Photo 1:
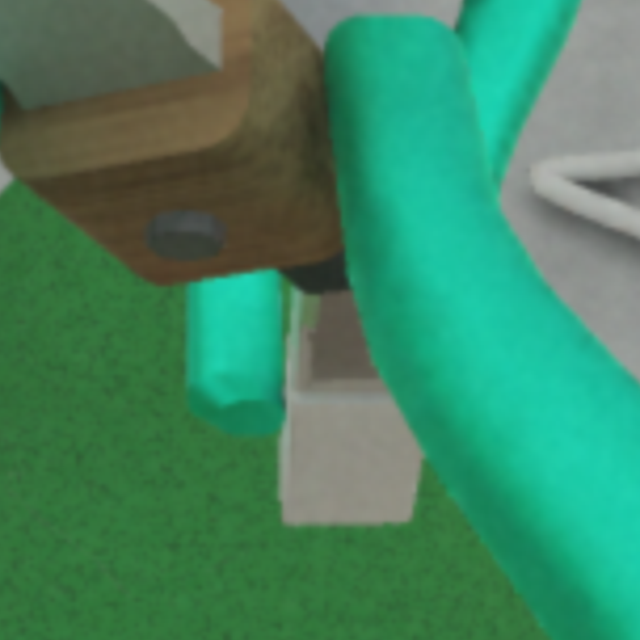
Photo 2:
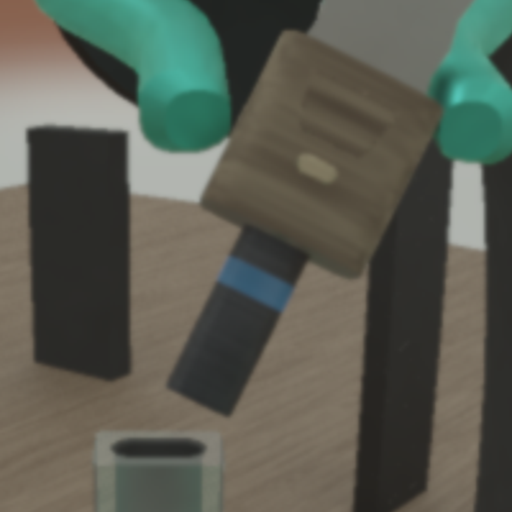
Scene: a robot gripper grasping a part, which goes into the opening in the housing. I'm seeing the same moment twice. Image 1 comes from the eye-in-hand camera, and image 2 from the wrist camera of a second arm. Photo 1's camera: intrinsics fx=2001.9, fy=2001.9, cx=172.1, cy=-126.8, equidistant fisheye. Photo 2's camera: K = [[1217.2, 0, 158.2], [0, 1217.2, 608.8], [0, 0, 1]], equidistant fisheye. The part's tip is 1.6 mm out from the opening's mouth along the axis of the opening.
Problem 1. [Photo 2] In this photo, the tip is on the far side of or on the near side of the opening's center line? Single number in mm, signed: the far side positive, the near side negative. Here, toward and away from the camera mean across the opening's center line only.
6.8

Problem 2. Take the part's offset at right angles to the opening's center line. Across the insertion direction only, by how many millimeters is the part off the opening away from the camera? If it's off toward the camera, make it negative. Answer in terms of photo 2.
+6.8 mm

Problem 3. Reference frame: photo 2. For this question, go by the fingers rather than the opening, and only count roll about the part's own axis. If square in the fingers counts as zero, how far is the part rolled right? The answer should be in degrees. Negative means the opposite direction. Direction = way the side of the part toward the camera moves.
-1

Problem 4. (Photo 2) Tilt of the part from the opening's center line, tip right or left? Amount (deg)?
Left, 26 deg

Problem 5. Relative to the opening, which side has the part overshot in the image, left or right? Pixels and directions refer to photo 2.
Right

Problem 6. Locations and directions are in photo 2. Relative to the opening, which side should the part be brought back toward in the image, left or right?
Left

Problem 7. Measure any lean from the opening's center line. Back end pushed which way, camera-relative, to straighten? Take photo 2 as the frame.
Toward the camera.

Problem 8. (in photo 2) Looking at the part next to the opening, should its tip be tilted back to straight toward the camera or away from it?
Its tip should be tilted back away from the camera.
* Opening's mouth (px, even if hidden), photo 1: (380, 210)
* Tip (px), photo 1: (339, 271)
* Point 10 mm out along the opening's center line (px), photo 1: (392, 113)
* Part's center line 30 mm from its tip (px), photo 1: (143, 81)
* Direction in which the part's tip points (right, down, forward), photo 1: [0.43, 0.51, 0.74]
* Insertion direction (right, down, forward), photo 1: [-0.01, 0.77, 0.64]
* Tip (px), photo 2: (197, 402)
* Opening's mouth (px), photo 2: (158, 447)
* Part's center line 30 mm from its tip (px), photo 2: (345, 104)
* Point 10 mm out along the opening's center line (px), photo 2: (158, 334)
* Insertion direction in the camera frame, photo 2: [0.00, 0.87, 0.50]
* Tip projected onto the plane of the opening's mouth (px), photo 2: (196, 419)
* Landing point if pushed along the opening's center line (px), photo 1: (337, 285)
